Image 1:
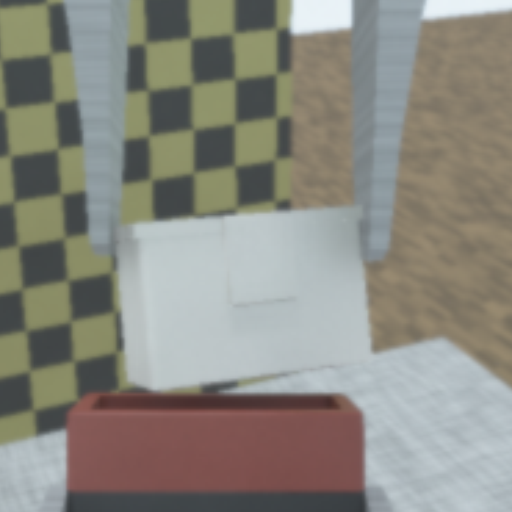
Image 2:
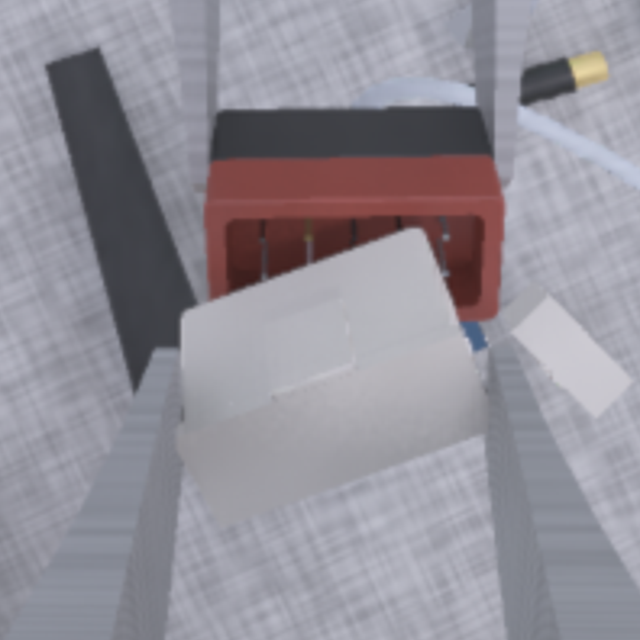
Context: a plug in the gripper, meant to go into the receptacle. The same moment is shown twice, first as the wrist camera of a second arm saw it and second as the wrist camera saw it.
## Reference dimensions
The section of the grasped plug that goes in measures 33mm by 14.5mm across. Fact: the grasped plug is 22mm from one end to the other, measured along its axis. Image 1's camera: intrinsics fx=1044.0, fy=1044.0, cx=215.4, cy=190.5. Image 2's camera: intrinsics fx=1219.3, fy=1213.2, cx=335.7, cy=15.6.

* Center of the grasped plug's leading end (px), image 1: (249, 372)
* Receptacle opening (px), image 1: (215, 402)
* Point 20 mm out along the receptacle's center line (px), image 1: (215, 257)
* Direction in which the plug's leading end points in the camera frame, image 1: [0.09, 0.99, -0.05]
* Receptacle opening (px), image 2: (354, 264)
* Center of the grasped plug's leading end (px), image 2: (318, 309)
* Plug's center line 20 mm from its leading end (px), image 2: (336, 419)
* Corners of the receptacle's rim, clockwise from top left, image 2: (223, 218), (485, 214), (480, 307), (228, 312)
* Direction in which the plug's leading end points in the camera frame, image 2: [-0.11, -0.41, 0.90]
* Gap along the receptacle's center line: 3.7 mm
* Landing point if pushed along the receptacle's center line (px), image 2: (318, 291)
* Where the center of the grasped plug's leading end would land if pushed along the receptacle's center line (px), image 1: (249, 398)
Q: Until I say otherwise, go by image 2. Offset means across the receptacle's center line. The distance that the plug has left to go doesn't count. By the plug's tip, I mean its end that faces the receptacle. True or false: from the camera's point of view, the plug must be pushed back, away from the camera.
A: False
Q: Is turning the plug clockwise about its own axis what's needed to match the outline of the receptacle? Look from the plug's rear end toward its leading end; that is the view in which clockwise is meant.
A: Yes
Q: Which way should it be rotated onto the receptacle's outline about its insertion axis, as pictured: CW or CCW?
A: CW
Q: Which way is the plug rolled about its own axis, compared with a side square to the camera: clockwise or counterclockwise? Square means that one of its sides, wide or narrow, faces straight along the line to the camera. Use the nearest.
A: Counterclockwise
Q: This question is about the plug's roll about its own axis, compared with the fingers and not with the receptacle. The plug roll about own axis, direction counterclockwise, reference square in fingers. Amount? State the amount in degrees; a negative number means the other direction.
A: 20
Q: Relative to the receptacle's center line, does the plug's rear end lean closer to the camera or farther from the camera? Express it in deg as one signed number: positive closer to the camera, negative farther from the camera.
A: 1
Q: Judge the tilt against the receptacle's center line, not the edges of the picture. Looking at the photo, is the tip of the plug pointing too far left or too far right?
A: It's pointing too far left.
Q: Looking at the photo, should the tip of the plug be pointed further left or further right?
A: It should be pointed further right.
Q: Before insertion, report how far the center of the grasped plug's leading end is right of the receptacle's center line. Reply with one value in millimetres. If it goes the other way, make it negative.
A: -5.0
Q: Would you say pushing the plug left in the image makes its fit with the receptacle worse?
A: Yes
